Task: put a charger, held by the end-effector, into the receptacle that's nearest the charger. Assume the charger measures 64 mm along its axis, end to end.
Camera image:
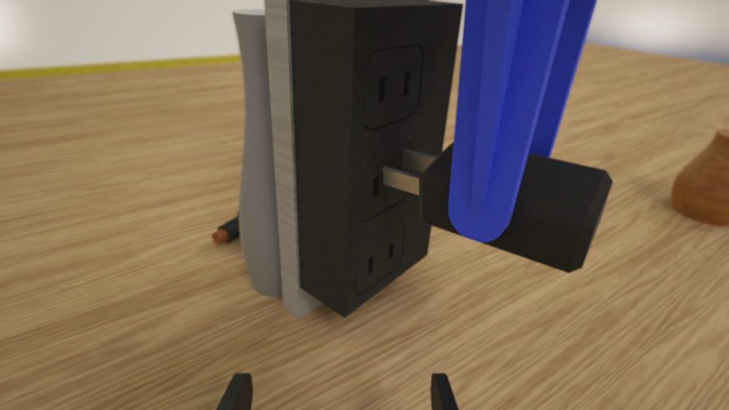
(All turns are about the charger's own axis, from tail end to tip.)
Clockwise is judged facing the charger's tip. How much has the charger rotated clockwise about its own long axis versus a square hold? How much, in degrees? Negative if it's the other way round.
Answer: 11
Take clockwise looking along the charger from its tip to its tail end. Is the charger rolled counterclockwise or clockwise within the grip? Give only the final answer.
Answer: clockwise
